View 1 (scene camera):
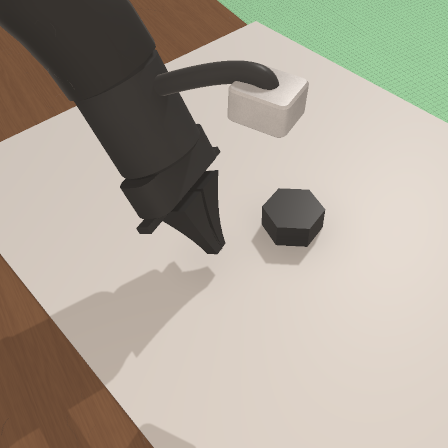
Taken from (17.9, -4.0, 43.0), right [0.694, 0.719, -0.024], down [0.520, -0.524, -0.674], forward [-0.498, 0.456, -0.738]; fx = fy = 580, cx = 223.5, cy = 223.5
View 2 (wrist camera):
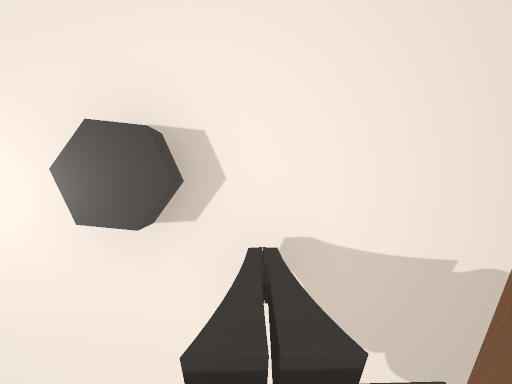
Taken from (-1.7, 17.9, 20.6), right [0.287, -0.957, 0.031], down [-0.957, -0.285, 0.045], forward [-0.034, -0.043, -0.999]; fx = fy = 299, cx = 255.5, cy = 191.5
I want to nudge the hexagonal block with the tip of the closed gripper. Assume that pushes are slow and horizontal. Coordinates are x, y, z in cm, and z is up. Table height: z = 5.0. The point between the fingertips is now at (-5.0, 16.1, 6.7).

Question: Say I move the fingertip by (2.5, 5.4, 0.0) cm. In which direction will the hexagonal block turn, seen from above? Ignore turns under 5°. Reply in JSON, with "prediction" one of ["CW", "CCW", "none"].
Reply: {"prediction": "CCW"}

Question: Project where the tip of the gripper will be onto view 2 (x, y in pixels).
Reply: (164, 171)

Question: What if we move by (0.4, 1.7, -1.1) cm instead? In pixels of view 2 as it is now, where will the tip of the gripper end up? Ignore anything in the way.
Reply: (231, 232)

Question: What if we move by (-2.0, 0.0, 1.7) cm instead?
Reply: (250, 312)

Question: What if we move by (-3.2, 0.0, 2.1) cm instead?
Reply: (242, 343)
